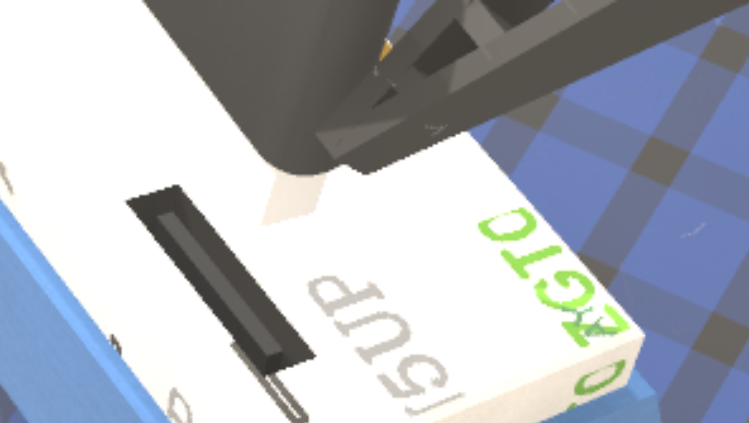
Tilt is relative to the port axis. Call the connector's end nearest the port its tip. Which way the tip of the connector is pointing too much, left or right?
It points too much to the left.

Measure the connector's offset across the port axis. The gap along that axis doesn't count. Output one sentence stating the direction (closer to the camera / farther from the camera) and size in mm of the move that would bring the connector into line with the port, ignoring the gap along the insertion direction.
Move it 4.1 mm closer to the camera.

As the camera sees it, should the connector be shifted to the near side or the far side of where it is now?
the near side

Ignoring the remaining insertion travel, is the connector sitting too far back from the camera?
Yes.

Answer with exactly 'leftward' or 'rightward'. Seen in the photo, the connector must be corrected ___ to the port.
rightward

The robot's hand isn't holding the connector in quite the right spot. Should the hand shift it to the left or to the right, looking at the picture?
It should shift it to the right.
